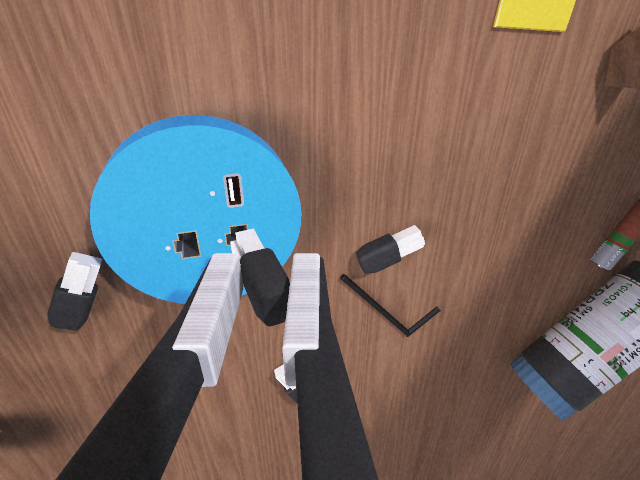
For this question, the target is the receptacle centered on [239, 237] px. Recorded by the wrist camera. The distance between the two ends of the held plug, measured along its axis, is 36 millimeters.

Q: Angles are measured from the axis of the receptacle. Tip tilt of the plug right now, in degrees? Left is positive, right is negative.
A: +7.5°
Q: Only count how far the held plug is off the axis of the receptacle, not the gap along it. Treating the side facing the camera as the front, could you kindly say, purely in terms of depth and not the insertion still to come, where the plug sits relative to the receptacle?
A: In front of it
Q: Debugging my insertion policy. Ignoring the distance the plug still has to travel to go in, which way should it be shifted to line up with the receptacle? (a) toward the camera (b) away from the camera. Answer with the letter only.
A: b
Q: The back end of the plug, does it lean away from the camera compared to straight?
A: Yes
